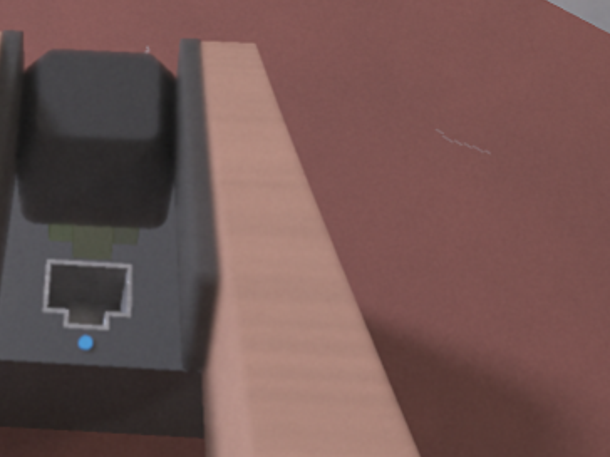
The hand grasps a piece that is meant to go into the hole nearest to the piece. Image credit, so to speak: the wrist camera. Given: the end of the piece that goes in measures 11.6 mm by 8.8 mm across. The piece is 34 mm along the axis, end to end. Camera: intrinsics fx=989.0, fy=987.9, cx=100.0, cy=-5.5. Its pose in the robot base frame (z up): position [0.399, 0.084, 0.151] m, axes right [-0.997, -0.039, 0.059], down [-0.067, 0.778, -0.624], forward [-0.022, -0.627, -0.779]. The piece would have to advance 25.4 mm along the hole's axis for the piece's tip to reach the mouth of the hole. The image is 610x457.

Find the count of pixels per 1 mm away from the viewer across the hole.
6.2
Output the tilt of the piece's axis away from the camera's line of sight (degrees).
23°
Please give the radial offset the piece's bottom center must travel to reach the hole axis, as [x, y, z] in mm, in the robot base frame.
[-0.4, -1.0, 0.0]
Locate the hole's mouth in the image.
[88, 287]
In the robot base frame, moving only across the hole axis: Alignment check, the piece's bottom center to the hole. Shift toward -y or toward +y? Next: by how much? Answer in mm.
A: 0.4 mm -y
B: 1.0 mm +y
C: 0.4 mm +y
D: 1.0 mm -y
D
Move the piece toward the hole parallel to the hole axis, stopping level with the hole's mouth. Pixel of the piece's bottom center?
[85, 293]
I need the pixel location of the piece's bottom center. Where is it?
[94, 220]
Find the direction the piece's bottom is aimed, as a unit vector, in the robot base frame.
[-0.04, -0.06, -1.00]
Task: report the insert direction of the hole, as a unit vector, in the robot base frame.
[0.00, 0.00, -1.00]
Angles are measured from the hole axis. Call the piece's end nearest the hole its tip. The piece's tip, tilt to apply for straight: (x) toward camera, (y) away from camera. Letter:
x
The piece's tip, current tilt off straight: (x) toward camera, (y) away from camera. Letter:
y
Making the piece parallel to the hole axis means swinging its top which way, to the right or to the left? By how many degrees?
Right, 2°
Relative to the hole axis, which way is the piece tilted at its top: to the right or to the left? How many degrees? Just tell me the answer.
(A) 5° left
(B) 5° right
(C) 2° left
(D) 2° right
C
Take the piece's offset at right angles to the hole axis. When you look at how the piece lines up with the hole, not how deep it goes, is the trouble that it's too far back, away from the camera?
No
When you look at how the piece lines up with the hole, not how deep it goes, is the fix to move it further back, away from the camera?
Yes
